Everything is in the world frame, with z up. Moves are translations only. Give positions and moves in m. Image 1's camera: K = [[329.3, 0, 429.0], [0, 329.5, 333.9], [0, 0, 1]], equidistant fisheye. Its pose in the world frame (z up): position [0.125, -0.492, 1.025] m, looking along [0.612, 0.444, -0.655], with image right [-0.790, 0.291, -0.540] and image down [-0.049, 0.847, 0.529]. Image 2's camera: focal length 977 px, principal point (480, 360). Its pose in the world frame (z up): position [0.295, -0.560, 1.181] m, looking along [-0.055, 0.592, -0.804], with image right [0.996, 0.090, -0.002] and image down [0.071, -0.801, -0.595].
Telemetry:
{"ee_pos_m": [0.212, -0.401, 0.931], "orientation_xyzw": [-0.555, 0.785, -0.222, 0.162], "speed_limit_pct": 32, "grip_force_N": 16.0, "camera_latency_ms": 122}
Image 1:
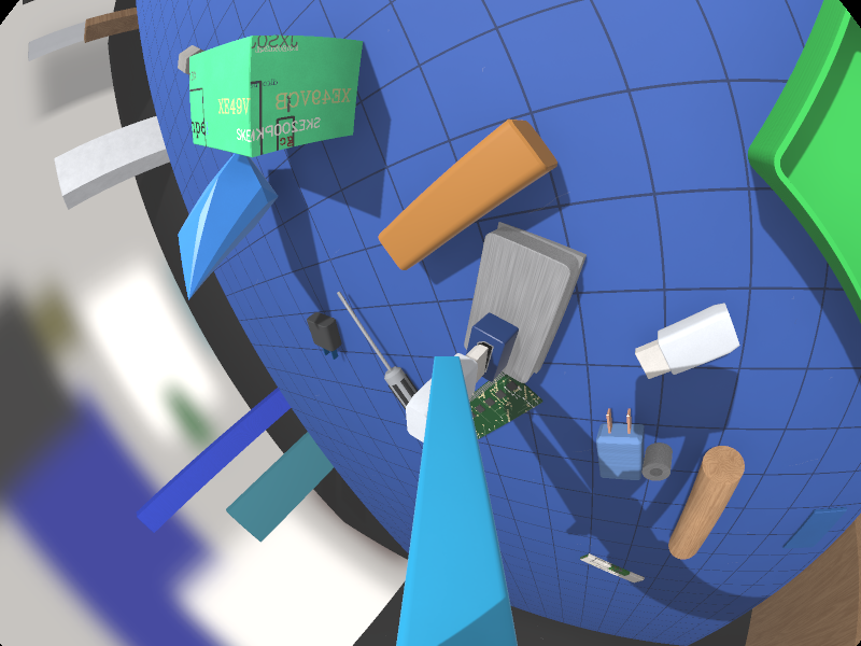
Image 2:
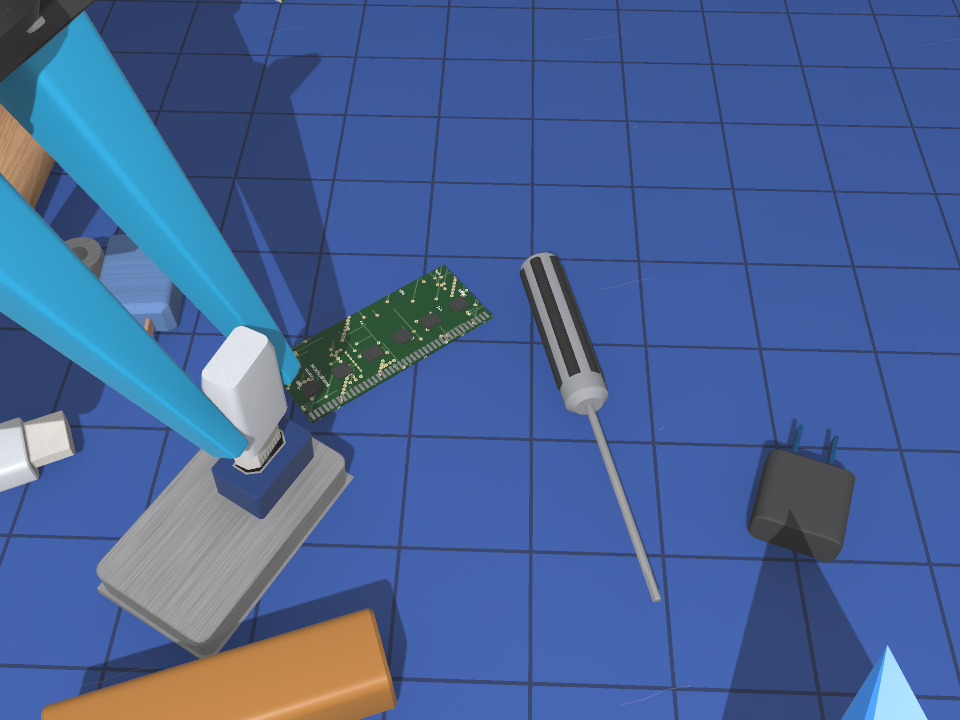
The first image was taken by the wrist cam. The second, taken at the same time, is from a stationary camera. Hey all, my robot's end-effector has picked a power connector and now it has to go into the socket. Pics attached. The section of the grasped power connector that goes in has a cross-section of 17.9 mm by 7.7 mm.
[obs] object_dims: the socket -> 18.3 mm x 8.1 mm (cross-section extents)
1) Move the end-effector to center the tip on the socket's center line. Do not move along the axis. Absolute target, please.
[0.212, -0.401, 0.931]
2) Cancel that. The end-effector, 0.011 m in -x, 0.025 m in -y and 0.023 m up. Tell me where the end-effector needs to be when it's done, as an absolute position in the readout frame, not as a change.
[0.201, -0.426, 0.954]
